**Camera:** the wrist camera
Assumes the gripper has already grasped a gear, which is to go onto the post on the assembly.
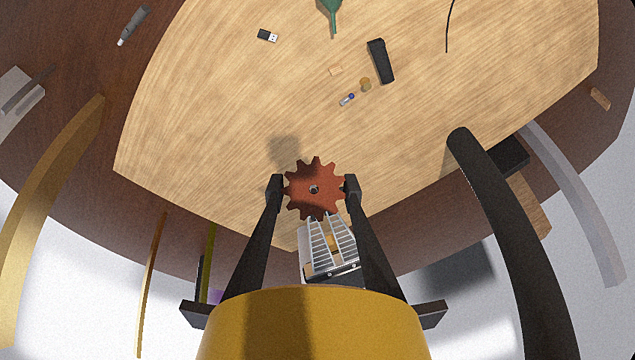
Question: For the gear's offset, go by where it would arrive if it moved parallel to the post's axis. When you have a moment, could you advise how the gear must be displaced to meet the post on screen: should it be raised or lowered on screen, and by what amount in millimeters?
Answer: Lowered, 2.0 mm
